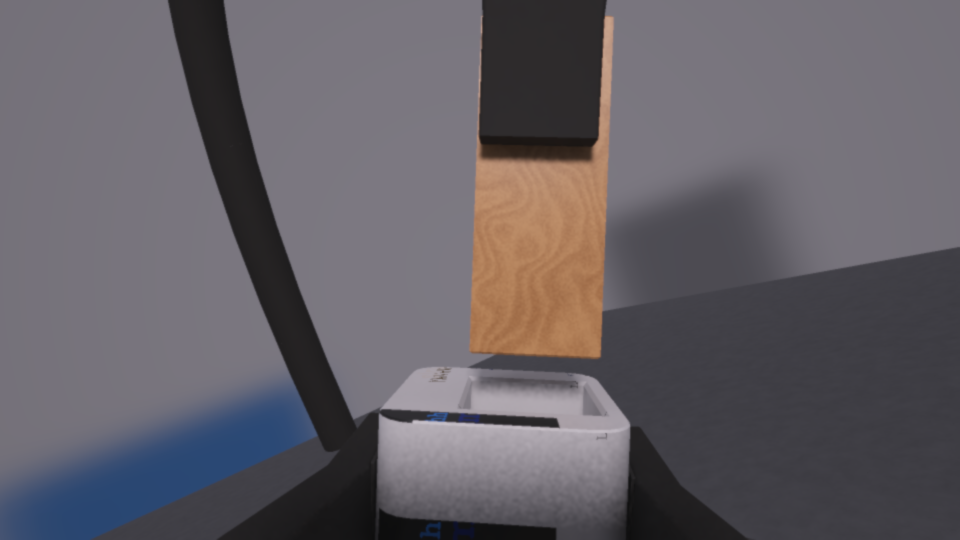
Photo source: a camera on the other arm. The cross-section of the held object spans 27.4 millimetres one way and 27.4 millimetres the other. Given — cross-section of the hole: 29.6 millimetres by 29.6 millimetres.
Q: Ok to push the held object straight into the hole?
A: Yes. It's lined up and straight, so slide it straight in.
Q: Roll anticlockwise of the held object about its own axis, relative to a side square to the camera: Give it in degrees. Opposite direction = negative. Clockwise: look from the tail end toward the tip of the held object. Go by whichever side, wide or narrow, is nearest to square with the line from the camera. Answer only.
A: 2.9
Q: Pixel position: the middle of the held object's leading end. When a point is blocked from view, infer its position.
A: (531, 346)
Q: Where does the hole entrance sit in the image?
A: (529, 393)
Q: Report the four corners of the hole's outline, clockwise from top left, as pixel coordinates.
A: (471, 376), (583, 382), (604, 415), (461, 407)
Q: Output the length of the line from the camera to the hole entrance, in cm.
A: 12.6 cm
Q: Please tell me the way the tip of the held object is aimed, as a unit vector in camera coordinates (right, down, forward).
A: [-0.04, 1.00, 0.01]
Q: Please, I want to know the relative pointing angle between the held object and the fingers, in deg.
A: 0.0°
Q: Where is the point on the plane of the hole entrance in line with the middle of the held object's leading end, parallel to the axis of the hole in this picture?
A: (529, 393)
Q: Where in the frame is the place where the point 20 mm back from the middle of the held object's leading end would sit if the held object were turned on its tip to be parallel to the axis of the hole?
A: (534, 261)
